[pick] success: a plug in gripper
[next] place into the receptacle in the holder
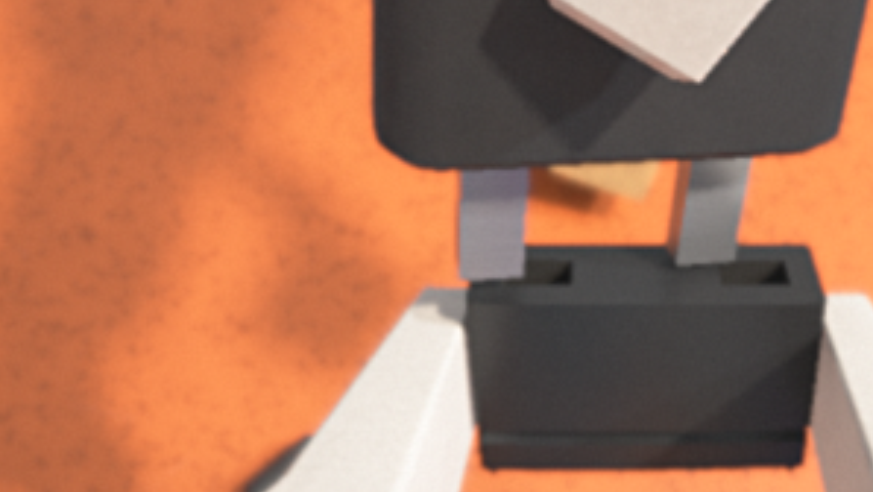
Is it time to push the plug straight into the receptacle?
Not yet. Swing the plug's rear end 5 degrees to the left and 4 degrees away from the viewer, pivoting on its tip. Roll it 13 degrees clockwise, as seen from its rear end. Move the plug 5 mm to the right. Then push it straight in.
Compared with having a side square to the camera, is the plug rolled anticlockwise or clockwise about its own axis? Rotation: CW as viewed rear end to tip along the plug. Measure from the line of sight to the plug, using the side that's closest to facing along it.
Anticlockwise
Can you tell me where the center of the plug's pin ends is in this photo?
(595, 263)
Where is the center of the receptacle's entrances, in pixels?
(645, 273)
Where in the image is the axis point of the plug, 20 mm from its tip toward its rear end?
(614, 88)
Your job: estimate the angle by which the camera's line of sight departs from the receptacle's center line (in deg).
57 degrees
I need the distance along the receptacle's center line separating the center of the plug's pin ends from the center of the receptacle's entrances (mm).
1 mm
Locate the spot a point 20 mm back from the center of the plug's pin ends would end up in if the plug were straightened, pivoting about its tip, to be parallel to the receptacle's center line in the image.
(596, 80)
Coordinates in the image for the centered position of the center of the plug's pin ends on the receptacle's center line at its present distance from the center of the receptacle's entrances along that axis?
(646, 264)
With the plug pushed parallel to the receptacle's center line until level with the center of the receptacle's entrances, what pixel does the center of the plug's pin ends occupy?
(595, 272)
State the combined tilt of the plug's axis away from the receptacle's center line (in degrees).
6 degrees
